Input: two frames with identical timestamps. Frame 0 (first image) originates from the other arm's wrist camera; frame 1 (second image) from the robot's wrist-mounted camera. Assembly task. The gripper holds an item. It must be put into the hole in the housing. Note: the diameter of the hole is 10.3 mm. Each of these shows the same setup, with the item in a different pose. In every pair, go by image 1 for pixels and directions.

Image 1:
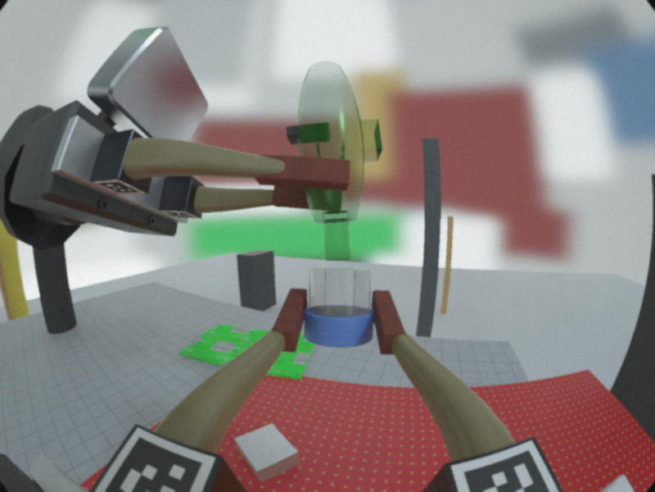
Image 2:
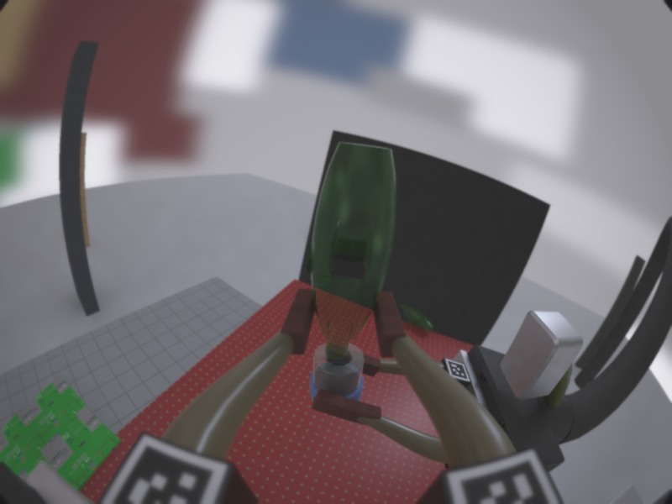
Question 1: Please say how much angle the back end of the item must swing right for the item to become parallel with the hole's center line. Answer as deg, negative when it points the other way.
+5

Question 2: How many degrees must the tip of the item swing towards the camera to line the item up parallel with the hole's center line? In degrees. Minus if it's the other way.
+4

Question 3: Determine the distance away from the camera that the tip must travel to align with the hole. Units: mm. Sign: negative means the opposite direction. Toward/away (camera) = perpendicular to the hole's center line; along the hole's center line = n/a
-1
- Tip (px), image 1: (338, 259)
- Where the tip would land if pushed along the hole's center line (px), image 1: (338, 268)
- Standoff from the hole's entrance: 3 mm

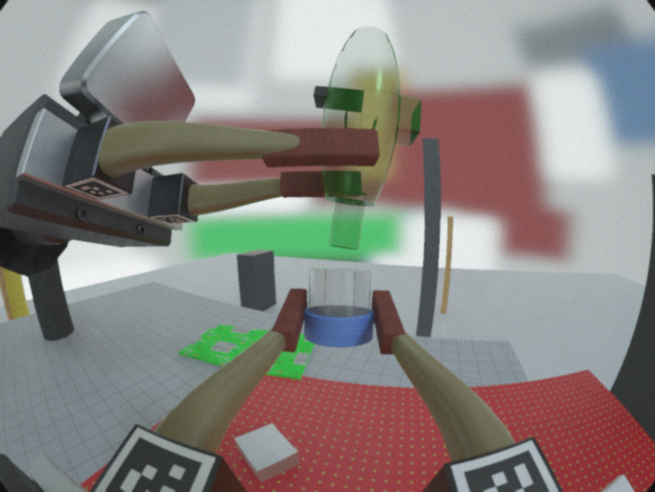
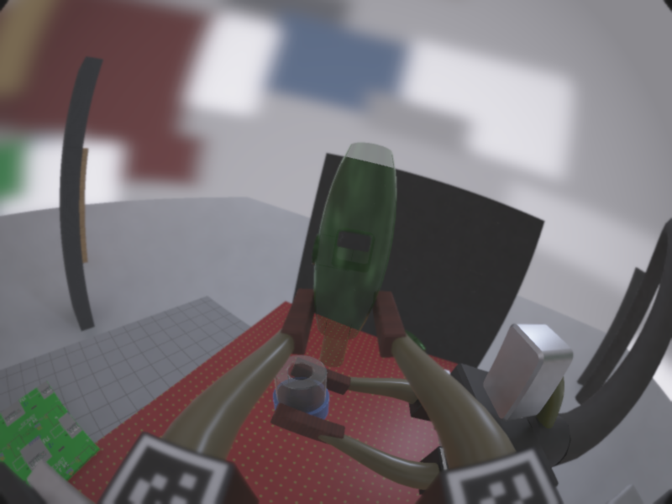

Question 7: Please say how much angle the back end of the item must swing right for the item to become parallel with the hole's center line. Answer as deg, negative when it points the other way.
-7

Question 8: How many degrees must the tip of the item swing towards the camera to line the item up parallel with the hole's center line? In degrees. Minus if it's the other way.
+6

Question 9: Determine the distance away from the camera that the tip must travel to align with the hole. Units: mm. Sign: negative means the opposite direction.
+12
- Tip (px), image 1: (343, 247)
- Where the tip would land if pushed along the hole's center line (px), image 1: (343, 269)
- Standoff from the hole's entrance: 7 mm
